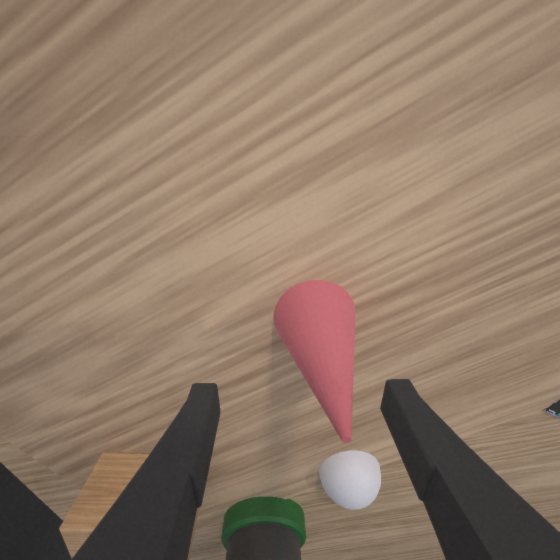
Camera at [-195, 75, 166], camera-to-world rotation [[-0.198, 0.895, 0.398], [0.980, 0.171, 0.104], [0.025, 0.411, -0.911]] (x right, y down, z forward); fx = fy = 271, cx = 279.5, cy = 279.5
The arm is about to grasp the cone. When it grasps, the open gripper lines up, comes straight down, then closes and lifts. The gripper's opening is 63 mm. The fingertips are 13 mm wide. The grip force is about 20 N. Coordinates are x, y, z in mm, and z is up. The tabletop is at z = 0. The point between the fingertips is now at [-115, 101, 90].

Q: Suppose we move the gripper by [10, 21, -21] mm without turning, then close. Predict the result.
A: It's held firmly, and lifts cleanly.

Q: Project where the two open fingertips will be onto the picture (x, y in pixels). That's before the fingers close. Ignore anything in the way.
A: [269, 384] and [400, 381]

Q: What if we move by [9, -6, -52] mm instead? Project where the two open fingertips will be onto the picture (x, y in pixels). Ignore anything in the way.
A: [223, 334] and [334, 332]

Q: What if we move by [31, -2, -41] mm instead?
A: [223, 378] and [333, 376]
